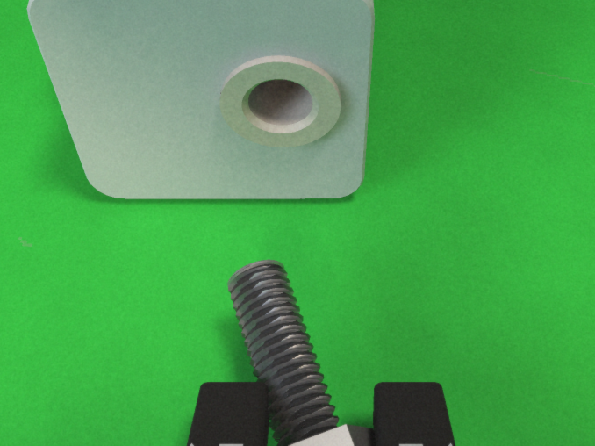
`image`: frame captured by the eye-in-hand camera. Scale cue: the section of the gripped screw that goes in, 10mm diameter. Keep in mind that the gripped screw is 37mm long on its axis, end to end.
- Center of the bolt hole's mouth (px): [280, 107]
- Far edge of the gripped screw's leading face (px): [254, 288]
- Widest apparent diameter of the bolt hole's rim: 65 px
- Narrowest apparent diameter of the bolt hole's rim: 46 px
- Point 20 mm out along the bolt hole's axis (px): [275, 198]
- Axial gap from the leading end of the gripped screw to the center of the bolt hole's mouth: 25.3 mm
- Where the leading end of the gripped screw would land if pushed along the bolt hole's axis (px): [263, 157]
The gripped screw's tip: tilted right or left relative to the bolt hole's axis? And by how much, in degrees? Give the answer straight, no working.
Left, 20.3°
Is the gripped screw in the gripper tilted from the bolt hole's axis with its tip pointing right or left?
Left
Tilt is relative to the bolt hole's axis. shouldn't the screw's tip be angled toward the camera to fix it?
no
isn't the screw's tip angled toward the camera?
yes
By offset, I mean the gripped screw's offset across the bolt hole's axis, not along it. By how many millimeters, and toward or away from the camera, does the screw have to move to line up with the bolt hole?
13.5 mm toward the camera.
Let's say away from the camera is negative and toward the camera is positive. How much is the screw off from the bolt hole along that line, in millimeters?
-13.5 mm
